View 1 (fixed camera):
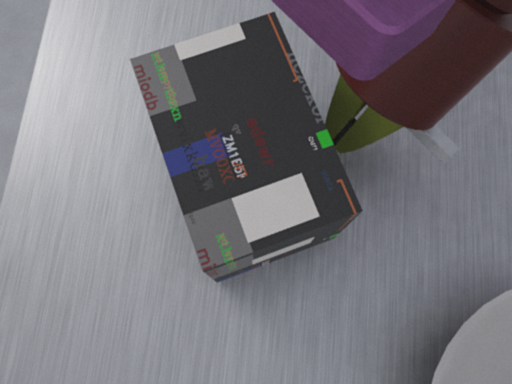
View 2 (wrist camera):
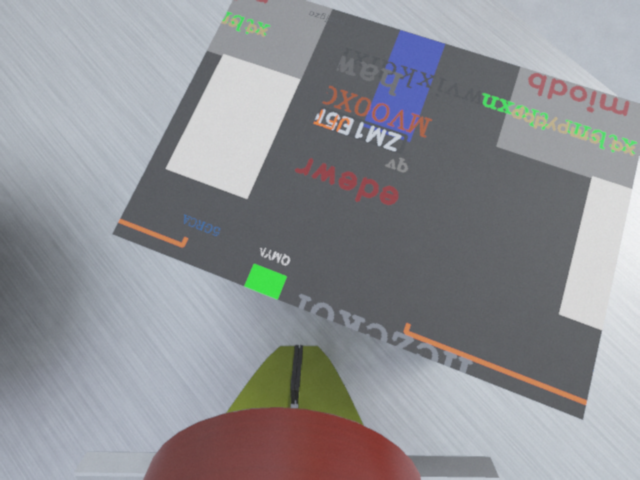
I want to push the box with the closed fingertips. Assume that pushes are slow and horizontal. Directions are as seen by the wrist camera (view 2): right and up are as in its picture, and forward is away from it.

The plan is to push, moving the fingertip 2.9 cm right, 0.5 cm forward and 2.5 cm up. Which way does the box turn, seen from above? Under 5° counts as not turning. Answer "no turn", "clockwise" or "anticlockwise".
anticlockwise

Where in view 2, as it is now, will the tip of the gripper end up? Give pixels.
(373, 285)

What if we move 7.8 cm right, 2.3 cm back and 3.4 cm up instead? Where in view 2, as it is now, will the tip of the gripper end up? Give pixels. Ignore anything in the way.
(541, 268)

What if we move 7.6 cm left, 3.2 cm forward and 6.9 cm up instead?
(146, 186)

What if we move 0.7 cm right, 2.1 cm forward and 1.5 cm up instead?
(316, 303)
